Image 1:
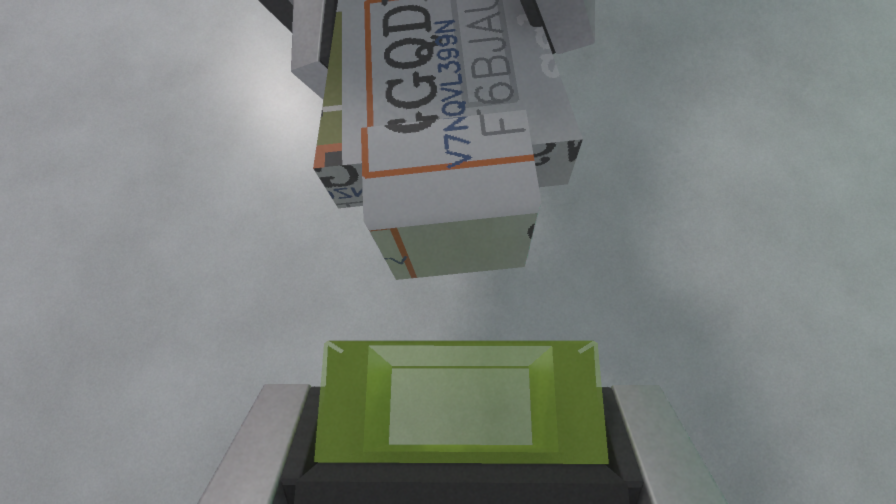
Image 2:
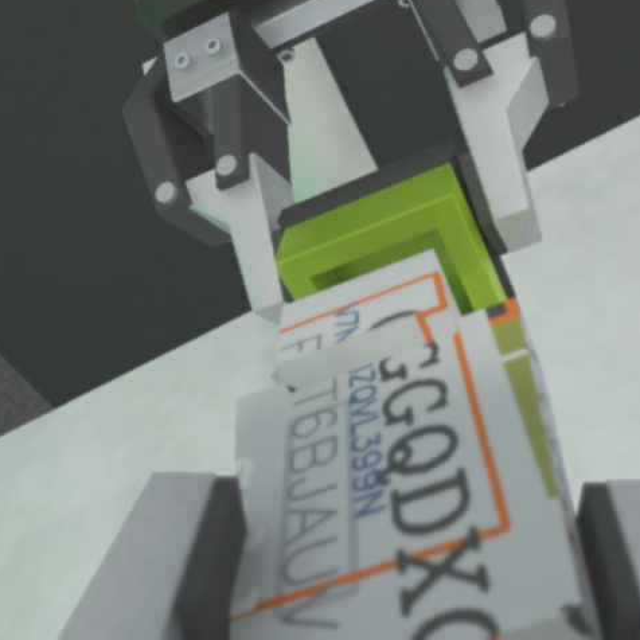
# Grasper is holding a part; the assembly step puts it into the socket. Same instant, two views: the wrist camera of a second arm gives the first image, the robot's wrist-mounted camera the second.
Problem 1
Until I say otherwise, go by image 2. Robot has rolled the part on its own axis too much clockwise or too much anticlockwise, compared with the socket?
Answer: clockwise
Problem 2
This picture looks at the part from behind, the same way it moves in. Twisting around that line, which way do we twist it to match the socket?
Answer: Counterclockwise.
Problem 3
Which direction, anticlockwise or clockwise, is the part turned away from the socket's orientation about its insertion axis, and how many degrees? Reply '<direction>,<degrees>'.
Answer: clockwise,2
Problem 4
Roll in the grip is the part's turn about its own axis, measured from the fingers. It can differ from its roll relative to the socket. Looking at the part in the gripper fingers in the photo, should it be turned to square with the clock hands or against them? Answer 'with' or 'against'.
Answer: with
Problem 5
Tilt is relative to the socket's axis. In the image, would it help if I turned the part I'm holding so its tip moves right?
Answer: Yes
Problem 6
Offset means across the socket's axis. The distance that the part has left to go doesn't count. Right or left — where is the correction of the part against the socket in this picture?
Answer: Right
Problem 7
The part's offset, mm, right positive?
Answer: -2.0 mm
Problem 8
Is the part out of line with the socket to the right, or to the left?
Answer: left
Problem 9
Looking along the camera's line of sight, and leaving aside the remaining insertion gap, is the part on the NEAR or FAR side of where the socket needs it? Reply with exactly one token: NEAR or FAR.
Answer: NEAR
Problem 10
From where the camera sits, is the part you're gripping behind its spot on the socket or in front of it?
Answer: In front
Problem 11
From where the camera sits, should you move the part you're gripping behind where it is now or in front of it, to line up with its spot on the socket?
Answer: Behind
